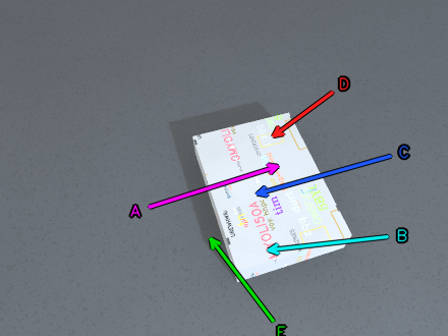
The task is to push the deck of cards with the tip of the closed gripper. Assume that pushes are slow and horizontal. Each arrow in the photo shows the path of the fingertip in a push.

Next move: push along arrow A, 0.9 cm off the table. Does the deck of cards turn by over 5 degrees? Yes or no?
Yes
